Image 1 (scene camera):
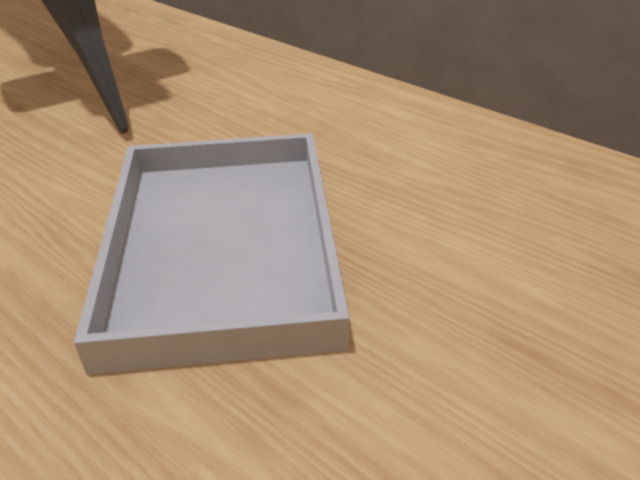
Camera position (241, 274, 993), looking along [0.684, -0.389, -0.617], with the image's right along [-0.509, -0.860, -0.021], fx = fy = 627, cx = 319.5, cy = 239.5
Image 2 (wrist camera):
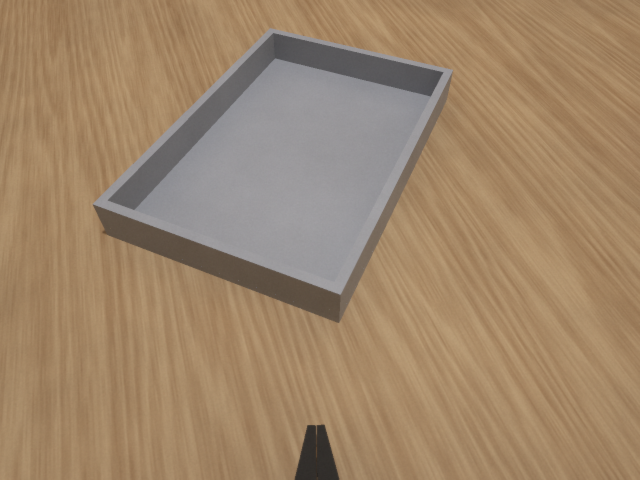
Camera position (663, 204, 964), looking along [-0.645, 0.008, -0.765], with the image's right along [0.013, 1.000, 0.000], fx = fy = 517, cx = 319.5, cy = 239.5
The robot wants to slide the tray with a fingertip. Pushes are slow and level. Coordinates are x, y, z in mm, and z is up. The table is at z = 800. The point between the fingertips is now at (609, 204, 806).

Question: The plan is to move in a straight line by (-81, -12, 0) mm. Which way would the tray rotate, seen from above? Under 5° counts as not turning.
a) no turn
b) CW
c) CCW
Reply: a

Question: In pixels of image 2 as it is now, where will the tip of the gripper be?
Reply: (284, 234)

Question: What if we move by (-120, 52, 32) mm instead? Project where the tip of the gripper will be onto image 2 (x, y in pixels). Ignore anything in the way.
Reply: (443, 109)
